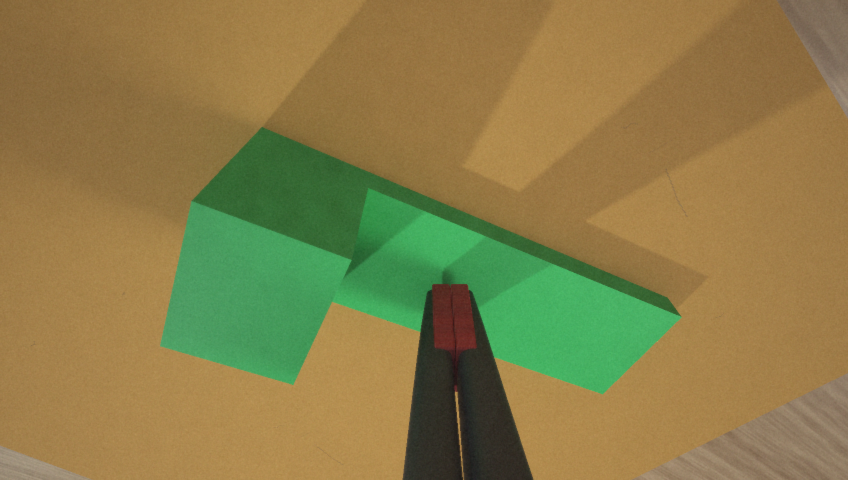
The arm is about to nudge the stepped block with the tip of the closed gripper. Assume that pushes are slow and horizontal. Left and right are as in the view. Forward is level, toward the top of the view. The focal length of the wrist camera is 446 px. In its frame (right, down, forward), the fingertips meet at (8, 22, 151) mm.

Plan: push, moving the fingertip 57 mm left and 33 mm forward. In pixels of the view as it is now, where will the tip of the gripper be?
(263, 219)

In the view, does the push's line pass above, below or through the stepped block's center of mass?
Through it

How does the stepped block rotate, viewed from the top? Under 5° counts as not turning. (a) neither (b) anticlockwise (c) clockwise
a
